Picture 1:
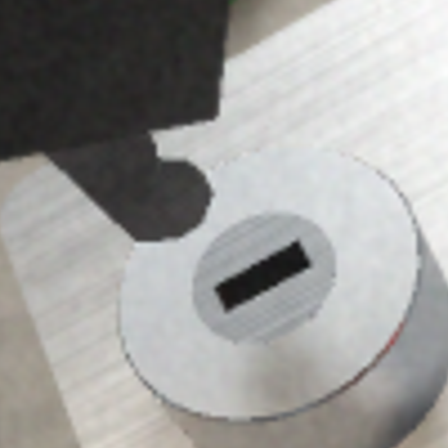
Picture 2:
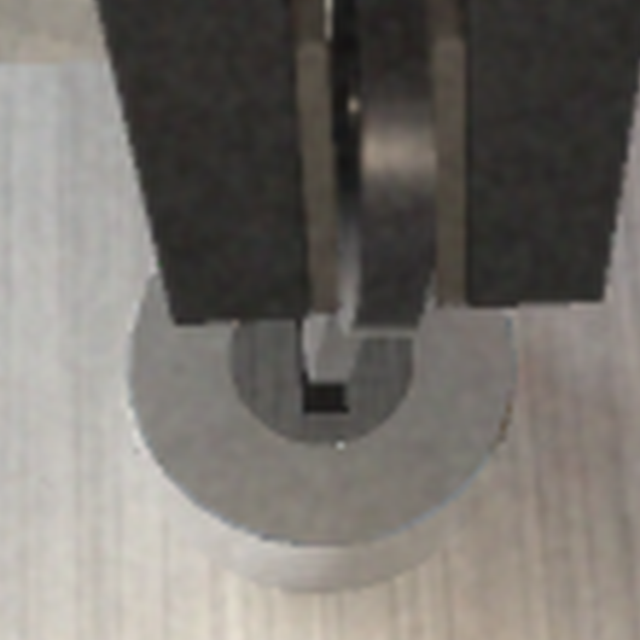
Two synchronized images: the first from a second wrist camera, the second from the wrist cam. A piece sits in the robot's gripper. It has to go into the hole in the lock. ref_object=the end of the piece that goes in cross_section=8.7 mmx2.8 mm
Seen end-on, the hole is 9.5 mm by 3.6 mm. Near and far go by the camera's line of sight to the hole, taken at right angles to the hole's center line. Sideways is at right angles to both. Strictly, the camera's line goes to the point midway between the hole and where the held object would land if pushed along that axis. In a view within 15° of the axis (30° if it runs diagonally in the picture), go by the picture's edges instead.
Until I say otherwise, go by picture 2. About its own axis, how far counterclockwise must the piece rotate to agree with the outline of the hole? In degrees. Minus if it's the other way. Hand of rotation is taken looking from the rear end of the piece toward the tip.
0

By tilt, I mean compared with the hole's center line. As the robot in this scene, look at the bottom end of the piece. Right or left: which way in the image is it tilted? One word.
left

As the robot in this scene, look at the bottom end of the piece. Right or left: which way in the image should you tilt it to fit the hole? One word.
right

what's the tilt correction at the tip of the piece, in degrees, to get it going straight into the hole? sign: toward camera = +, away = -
+5°

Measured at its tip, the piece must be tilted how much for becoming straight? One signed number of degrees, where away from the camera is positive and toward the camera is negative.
-5°

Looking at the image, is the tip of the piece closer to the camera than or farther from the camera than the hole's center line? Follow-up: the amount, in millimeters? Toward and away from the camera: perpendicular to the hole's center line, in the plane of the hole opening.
3.2 mm closer

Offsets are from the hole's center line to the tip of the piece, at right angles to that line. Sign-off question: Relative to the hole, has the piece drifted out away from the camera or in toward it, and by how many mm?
In toward the camera, 3.2 mm
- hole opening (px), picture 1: (262,276)
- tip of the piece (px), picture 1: (185,220)
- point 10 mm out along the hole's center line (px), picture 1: (227,222)
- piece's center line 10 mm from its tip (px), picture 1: (136,170)
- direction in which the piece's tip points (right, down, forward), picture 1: [0.49, 0.44, 0.76]
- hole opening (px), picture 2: (322,357)
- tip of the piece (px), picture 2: (322,335)
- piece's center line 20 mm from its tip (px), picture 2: (348,246)
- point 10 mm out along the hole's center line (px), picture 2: (324,309)
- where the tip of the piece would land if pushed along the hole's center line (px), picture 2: (319,395)
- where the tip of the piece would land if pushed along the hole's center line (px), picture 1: (232,289)
